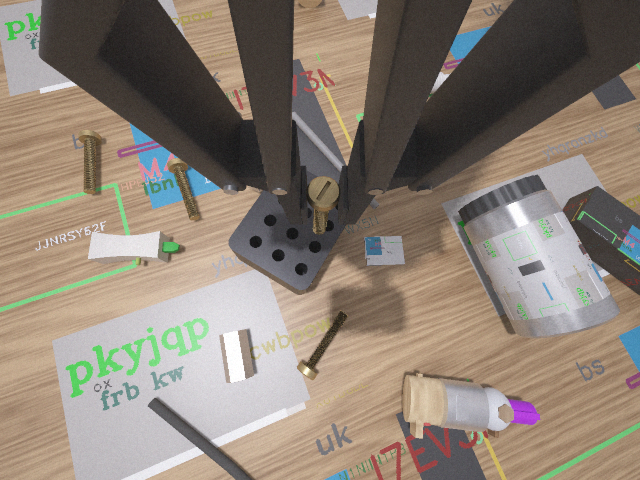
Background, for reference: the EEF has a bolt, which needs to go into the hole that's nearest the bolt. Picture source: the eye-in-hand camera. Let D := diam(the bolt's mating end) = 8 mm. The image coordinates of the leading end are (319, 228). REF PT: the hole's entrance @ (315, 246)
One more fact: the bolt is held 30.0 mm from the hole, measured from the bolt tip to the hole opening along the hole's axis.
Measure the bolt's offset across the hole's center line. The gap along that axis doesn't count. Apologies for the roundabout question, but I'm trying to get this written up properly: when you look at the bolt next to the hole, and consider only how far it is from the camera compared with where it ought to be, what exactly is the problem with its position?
It's too far from the camera
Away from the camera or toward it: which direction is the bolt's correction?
Toward the camera.
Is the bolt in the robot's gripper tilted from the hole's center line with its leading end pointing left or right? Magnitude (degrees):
Right, 3°
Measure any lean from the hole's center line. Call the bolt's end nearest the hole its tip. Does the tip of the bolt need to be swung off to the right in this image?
No.
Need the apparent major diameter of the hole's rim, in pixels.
13 px
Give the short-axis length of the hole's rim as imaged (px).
12 px
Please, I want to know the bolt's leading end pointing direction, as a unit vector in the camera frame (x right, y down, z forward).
[-0.02, 0.27, 0.96]
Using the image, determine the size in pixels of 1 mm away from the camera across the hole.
1.4
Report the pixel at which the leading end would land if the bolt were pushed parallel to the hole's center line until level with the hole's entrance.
(315, 242)
